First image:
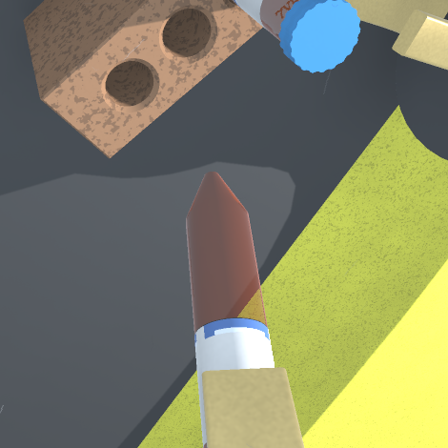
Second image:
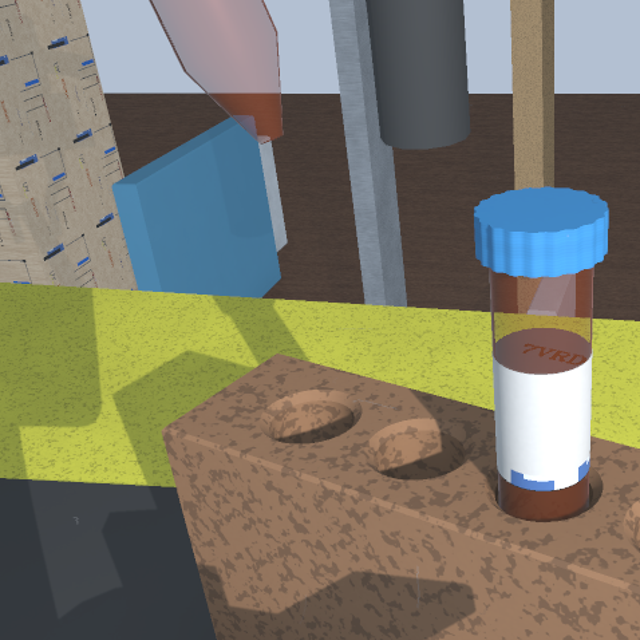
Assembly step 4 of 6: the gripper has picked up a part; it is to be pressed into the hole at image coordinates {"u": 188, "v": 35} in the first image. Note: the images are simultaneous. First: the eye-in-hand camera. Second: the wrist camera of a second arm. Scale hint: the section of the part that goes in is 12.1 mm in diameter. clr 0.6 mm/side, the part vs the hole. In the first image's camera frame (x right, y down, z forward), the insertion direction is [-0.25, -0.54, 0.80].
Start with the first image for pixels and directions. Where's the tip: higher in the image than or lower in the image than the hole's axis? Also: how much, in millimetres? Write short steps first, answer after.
Tip at (211, 176), hole at (188, 35)
Gap along the axis ≈ 44.0 mm
Pushed straight in, it lands at (155, 83)
Its miss has a component of 44.9 px toward the bottom of the picture
Scale that way ≈ 3.56 px/mm
Offset = 44.9 / 3.56 = 12.6 mm
Final answer: Lower, 12.6 mm
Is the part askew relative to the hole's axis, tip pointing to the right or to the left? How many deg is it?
Right, 13°
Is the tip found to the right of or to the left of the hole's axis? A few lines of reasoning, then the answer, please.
Tip at (211, 176), hole at (188, 35)
Gap along the axis ≈ 44.0 mm
Pushed straight in, it lands at (155, 83)
Its miss has a component of 32.2 px to the left
Scale that way ≈ 3.69 px/mm
Offset = 32.2 / 3.69 = 8.7 mm
Final answer: Left
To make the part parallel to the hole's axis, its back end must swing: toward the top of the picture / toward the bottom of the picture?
Up
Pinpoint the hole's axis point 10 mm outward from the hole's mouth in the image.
(201, 50)
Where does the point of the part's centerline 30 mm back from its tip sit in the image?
(228, 312)
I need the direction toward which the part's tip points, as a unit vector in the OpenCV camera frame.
[-0.03, -0.75, 0.66]
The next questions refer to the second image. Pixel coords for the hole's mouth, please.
(418, 447)
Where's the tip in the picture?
(271, 139)
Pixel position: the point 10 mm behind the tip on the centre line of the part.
(234, 59)
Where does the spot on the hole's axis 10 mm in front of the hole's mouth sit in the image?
(413, 387)
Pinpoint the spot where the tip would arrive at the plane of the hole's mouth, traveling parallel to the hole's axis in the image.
(319, 437)
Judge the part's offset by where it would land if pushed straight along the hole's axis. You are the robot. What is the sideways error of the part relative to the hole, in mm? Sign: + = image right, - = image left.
-14.1 mm
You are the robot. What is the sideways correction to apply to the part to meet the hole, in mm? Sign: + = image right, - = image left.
+14.1 mm
